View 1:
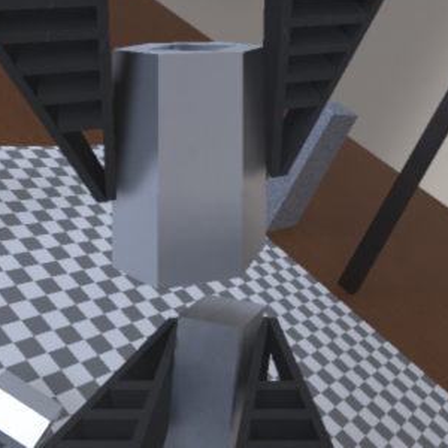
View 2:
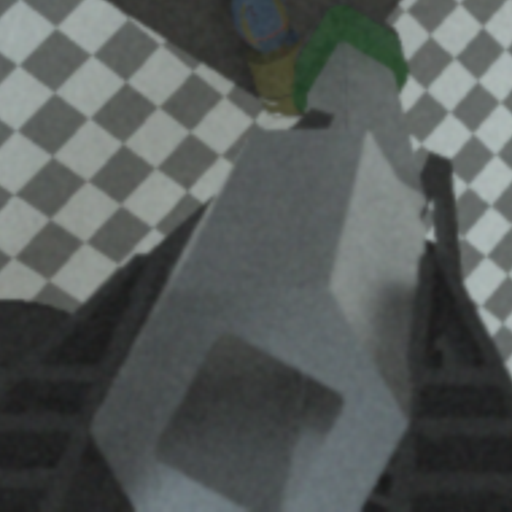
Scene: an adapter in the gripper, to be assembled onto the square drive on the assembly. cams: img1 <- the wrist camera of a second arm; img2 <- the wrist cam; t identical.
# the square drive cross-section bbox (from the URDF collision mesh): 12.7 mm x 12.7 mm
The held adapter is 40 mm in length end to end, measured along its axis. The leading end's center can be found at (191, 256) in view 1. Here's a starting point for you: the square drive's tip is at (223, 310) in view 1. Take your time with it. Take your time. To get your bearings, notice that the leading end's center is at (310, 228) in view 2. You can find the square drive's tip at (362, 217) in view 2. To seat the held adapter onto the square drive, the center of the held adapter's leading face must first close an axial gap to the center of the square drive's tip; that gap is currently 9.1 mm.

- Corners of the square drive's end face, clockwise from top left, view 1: (176, 316), (206, 294), (266, 304), (242, 328)
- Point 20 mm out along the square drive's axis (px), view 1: (235, 201)
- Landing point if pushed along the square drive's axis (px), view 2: (311, 203)

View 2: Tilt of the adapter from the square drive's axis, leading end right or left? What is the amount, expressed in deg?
7° right

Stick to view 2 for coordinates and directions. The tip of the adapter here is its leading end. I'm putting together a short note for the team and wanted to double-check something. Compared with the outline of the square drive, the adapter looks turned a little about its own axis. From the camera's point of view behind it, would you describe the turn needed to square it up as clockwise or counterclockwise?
Clockwise

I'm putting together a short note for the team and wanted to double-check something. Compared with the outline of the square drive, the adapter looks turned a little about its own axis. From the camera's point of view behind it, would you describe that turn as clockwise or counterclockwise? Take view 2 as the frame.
Counterclockwise

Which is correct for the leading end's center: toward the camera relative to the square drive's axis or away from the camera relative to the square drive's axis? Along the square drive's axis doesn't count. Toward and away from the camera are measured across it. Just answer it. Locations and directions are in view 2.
Toward

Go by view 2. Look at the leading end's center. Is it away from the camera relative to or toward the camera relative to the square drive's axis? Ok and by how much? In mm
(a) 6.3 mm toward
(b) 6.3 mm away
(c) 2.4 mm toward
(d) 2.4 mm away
c
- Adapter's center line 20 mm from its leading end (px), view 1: (192, 151)

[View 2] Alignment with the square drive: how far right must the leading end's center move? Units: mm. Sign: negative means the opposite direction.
6.6

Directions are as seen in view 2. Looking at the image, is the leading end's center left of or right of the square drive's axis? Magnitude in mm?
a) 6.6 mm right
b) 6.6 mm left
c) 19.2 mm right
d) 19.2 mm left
b
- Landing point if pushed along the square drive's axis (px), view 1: (185, 307)

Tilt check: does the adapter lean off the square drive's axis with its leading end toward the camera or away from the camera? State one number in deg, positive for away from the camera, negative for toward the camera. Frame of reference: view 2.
-5
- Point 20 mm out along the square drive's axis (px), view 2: (367, 277)

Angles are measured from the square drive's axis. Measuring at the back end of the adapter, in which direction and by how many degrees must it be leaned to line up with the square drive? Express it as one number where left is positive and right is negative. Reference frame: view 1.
-6°

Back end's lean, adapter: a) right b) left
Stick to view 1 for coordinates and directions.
b
